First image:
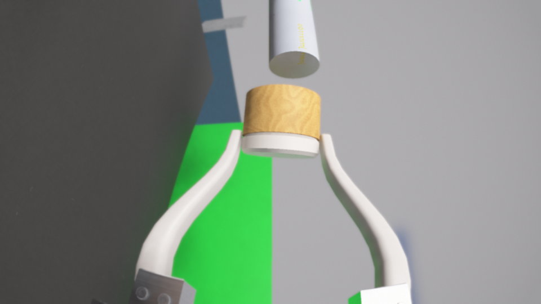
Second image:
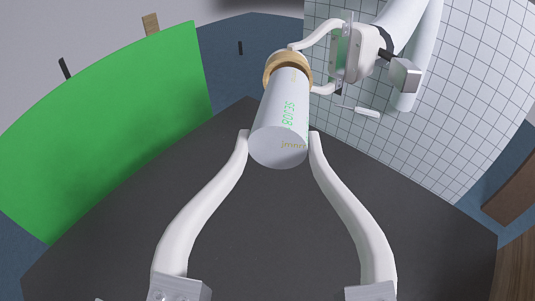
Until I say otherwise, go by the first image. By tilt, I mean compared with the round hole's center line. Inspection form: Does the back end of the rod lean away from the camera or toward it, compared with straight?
The back end leans 6° away from the camera.
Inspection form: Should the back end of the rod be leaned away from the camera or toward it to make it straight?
The back end should be leaned 6° toward the camera.
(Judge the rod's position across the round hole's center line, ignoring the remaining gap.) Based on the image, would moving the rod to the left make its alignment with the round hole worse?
No
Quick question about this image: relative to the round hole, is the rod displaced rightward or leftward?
It's displaced rightward.
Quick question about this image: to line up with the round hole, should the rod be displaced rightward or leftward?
It should be displaced leftward.
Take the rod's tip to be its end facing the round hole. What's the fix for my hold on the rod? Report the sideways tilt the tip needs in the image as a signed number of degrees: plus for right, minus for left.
-4°
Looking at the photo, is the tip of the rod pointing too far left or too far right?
It's pointing too far right.
